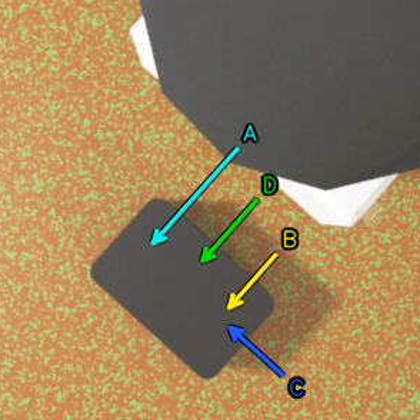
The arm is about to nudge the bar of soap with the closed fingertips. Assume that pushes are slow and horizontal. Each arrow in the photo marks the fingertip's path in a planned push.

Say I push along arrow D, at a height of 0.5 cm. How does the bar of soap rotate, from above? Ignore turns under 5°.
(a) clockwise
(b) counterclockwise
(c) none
c
